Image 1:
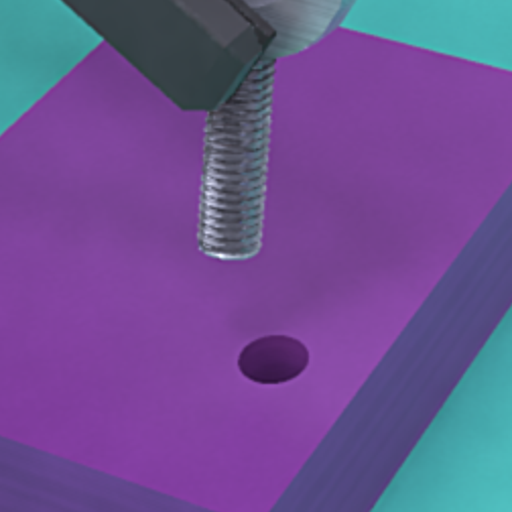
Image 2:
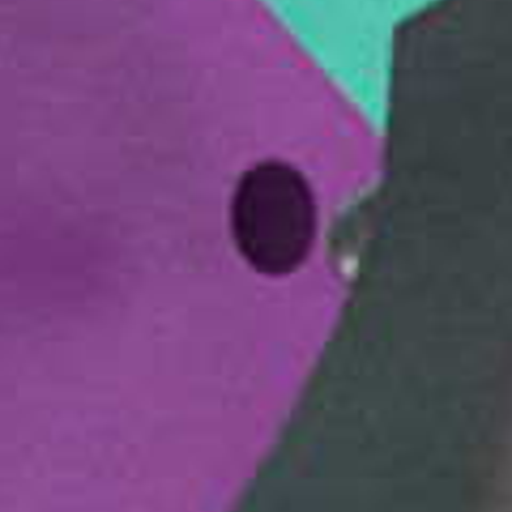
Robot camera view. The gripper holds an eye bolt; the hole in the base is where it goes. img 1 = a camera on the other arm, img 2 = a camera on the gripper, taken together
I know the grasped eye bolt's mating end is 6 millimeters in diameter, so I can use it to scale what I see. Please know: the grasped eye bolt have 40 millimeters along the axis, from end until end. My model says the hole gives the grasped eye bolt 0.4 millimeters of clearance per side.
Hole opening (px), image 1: (273, 359)
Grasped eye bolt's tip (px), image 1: (228, 247)
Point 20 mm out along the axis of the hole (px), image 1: (253, 196)
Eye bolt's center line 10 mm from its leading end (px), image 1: (236, 148)
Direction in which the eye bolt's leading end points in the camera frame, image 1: [-0.13, 0.89, 0.43]
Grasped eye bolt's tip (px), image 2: (369, 246)
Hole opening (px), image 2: (274, 217)
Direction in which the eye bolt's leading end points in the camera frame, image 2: [-0.52, 0.45, 0.72]
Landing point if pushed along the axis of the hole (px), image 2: (231, 261)
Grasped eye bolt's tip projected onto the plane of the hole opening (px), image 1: (242, 341)
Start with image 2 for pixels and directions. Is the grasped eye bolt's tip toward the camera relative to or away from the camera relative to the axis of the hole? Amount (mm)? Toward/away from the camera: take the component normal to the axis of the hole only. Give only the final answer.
3.6 mm toward
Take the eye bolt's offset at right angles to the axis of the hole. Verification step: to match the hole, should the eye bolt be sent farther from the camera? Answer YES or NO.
YES
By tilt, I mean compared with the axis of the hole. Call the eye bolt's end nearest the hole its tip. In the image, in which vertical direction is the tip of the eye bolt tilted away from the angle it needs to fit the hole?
Down
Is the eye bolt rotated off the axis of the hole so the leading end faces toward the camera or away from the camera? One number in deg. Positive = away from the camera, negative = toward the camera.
12
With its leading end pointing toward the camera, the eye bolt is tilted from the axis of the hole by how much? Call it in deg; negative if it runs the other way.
-12
